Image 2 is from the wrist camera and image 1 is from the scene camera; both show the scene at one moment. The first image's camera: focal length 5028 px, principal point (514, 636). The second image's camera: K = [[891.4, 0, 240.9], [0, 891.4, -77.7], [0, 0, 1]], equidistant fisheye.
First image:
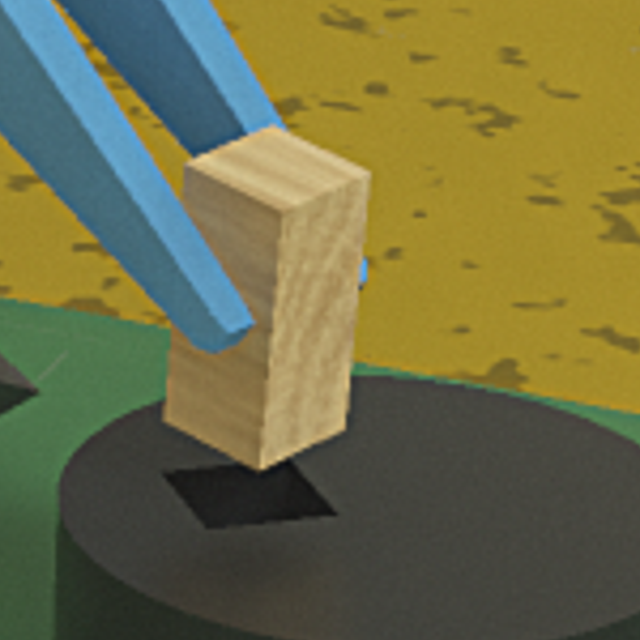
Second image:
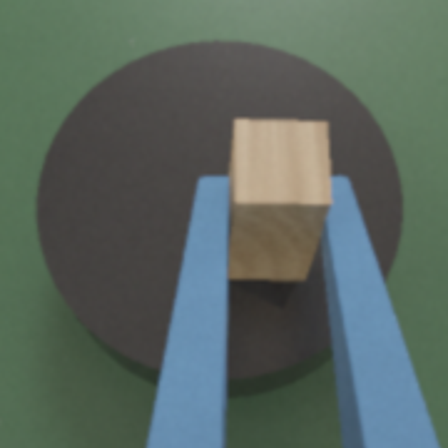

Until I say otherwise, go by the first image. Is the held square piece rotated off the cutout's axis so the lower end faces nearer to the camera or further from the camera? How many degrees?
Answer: further, 6°
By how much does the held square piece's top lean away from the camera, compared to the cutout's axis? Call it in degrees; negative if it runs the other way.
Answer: -6
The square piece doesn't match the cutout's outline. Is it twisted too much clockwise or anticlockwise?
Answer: anticlockwise
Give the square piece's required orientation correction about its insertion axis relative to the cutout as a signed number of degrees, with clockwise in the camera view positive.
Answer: 28°
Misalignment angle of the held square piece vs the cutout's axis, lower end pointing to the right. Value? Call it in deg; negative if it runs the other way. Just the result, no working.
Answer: -2
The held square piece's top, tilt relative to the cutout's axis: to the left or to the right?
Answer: right
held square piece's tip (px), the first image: (254, 424)
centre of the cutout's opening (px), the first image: (248, 493)
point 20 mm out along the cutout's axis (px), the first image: (257, 338)
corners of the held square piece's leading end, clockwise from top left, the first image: (163, 420), (250, 379), (344, 428), (259, 471)
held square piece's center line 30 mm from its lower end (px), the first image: (275, 199)
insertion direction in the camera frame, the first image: [-0.07, 0.89, 0.44]
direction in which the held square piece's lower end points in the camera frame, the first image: [-0.11, 0.84, 0.53]
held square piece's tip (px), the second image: (264, 243)
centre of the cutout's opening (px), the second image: (265, 256)
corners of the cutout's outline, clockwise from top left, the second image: (247, 205), (319, 240), (283, 309), (209, 272)
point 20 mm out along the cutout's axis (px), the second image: (267, 224)
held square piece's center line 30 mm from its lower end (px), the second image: (280, 172)
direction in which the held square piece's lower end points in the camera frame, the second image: [-0.06, 0.69, 0.72]
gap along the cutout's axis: 8.9 mm
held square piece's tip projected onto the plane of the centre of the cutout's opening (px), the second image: (263, 256)
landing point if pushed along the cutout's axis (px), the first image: (250, 492)
